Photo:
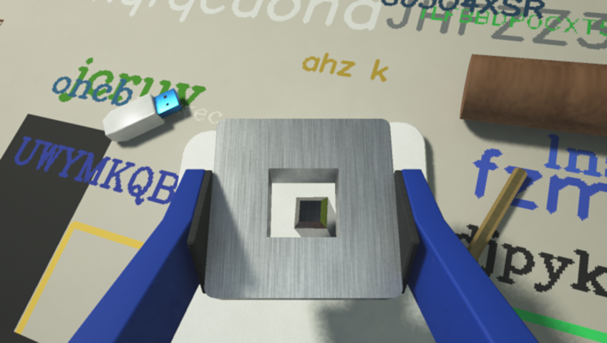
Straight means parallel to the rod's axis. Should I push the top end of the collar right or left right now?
Left
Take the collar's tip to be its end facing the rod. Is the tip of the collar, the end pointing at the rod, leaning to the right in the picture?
No
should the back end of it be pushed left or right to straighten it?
left
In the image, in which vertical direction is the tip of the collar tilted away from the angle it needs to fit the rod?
Up
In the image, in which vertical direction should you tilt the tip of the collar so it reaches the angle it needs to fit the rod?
Down
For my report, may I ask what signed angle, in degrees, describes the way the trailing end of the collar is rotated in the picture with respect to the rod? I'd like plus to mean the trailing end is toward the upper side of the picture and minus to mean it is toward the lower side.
-4°
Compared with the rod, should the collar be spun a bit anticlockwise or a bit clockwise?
clockwise
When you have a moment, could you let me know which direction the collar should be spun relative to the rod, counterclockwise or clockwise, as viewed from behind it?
Clockwise
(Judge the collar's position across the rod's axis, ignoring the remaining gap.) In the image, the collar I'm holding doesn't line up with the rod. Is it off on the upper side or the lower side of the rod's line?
lower
